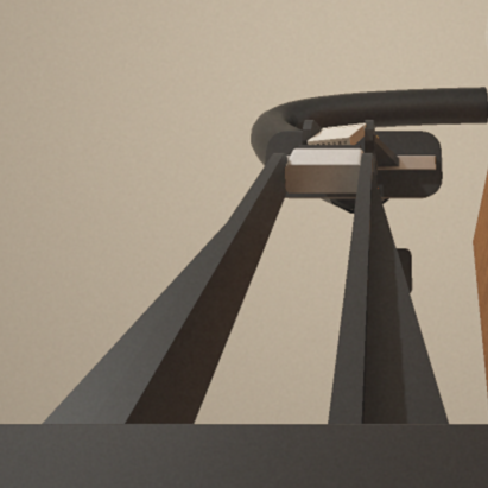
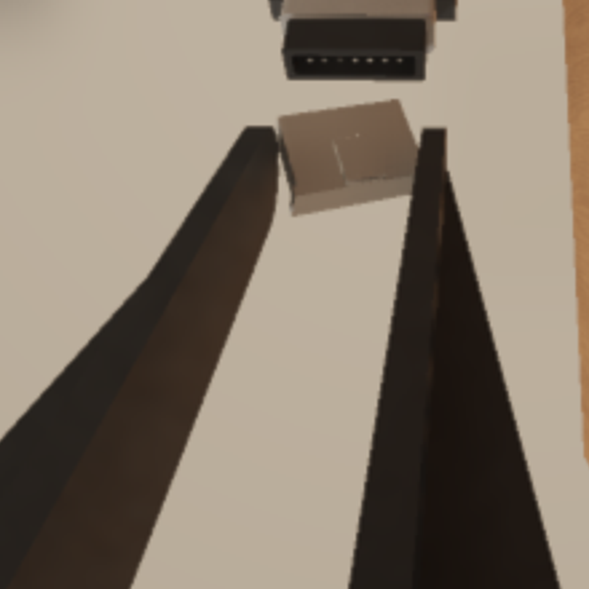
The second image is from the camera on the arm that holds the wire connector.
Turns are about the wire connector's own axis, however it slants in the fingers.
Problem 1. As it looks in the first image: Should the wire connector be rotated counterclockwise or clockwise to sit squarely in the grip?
Clockwise
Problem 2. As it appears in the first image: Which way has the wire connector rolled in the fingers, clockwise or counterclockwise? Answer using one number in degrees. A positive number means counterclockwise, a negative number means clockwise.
14
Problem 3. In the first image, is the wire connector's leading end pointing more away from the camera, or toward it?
Toward
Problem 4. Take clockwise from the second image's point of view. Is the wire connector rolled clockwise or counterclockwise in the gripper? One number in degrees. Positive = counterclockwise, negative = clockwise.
-14
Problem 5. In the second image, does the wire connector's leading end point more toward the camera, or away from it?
Away
